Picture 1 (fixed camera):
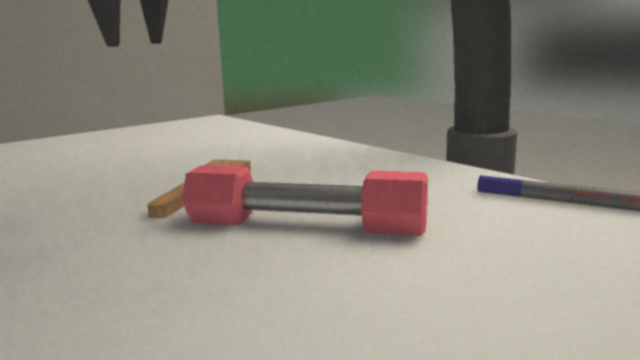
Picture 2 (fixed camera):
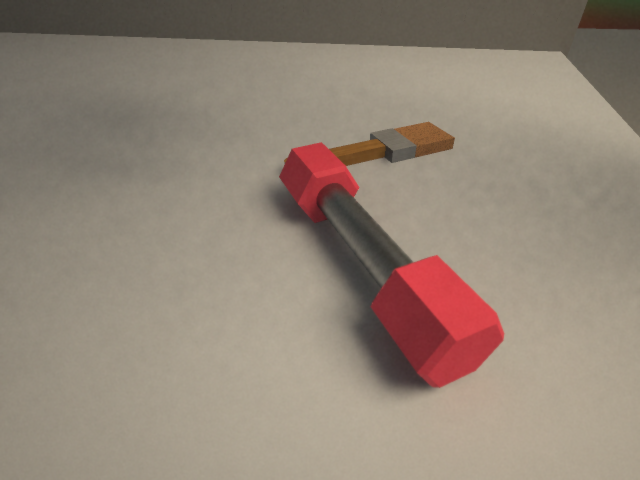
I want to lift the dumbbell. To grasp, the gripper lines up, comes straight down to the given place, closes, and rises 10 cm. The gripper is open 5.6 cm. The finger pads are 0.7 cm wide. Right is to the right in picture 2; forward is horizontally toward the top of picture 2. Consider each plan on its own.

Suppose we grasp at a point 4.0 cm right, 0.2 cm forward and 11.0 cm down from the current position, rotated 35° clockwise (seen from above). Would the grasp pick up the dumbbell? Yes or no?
No

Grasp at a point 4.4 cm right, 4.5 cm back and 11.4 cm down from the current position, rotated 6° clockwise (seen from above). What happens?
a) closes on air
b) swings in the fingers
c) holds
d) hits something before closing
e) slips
e

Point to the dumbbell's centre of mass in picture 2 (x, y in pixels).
(363, 236)

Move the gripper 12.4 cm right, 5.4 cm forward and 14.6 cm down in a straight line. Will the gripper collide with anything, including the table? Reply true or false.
true
